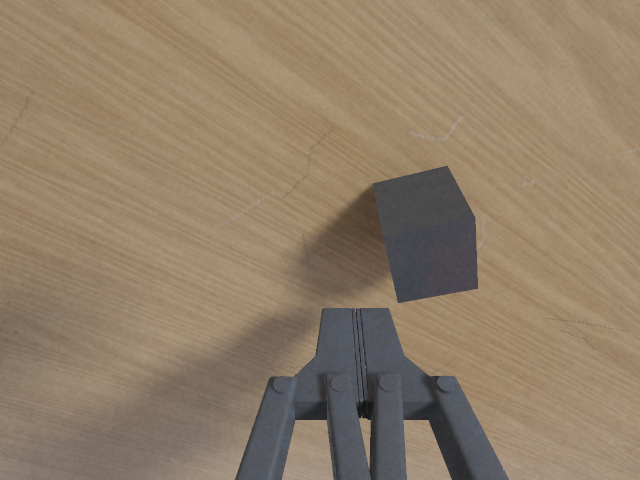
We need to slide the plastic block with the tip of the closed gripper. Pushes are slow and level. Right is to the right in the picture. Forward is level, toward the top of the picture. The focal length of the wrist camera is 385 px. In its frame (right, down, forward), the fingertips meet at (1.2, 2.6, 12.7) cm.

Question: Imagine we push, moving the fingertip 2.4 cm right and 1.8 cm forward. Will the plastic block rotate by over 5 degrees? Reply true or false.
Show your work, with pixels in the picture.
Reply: The push goes from (355, 317) to (437, 279).
In the picture, it goes mostly right.
The center of mass is at (422, 233). Projected to the push's height, it's at (427, 248).
The push's line passes below the center of mass.
Pushing right, below the center of mass, turns it counterclockwise.
Answer: true
